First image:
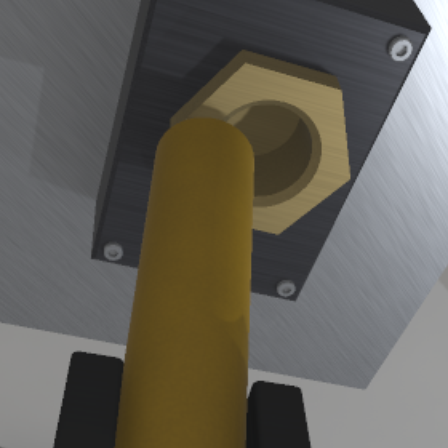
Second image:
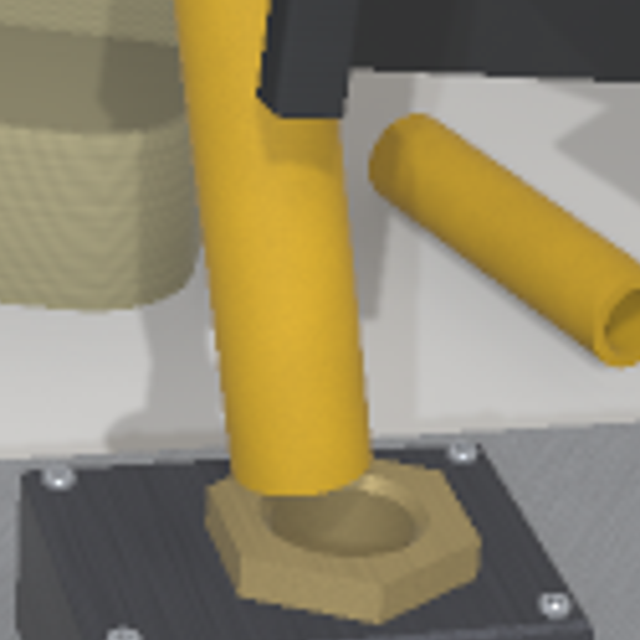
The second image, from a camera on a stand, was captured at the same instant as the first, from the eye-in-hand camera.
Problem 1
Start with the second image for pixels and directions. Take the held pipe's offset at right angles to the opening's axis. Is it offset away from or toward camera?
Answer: Away

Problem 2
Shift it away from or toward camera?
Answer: Toward

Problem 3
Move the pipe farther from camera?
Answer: No

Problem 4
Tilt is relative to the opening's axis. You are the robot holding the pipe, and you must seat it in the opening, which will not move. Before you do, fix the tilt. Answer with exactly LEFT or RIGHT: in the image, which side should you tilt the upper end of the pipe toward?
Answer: RIGHT

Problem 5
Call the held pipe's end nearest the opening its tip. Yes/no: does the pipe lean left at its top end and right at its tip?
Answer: yes

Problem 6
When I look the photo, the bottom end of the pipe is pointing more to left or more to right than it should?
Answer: right

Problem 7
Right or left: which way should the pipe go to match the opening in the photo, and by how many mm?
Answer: Right, 8 mm

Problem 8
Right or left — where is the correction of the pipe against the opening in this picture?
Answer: Right

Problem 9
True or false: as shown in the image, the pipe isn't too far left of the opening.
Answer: False
